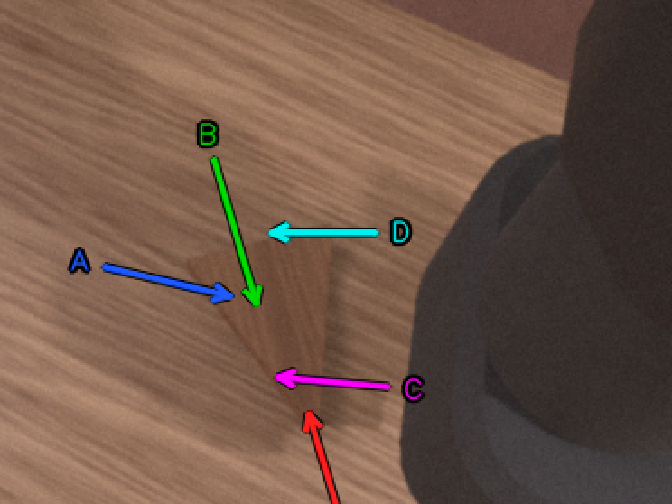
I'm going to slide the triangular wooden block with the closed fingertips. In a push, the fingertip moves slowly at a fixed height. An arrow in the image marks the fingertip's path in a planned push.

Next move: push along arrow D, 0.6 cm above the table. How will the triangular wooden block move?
It slides, and turns counterclockwise by about 40° (seen from above).
